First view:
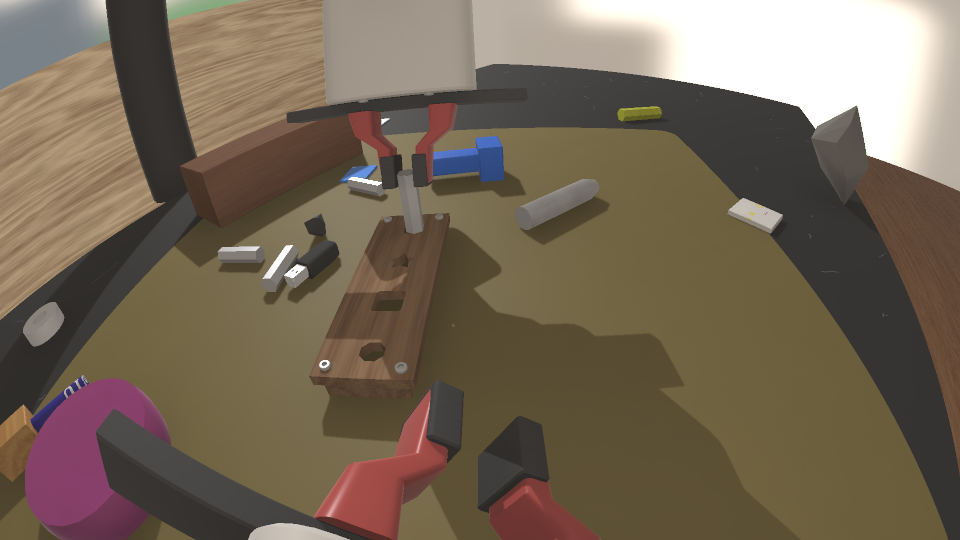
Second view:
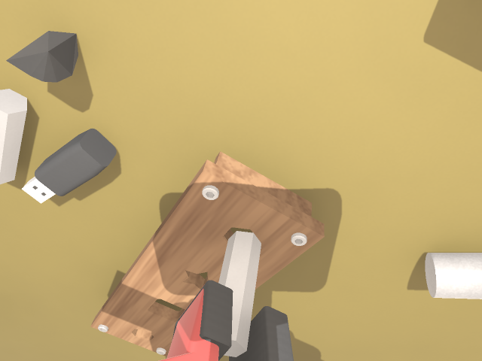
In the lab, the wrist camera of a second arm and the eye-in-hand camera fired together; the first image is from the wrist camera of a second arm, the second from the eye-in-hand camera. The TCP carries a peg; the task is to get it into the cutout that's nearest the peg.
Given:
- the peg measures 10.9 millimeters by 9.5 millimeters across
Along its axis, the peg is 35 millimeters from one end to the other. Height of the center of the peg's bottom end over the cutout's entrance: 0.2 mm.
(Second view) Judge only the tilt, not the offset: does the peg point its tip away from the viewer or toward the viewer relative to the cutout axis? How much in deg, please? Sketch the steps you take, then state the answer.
Tip at [244, 241]
20 mm back along its center line: [234, 295]
If it were straight, that would be at [234, 295]
The difference has a component of 0.1 px toward the viewer
At about 1.85 px/mm, that's 0.1 / 1.85 = 0.1 mm
Its tail end leans asin(0.1 / 20) = 0° that way
Answer: 0 deg
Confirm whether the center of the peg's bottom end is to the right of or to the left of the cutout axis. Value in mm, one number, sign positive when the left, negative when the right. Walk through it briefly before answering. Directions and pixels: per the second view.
Tip at [244, 241], cutout at [241, 239]
Gap along the axis ≈ 0.2 mm
Pushed straight in, it lands at [244, 240]
Its miss has a component of 4.2 px to the right
Scale that way ≈ 3.07 px/mm
Offset = 4.2 / 3.07 = 1.4 mm
Answer: -1.4
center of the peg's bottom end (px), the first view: [415, 229]
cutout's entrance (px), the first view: [412, 229]
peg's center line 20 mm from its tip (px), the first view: [410, 197]
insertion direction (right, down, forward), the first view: [0.06, 0.81, 0.58]
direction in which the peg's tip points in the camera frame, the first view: [0.06, 0.81, 0.58]
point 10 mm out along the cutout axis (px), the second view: [235, 264]
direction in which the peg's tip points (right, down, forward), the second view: [0.15, -0.66, 0.74]
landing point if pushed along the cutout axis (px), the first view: [415, 229]
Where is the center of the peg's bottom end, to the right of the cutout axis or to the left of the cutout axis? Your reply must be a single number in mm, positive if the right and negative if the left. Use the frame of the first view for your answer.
+1.4
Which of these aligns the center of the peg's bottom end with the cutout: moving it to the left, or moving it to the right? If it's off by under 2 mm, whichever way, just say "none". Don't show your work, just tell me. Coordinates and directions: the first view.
none
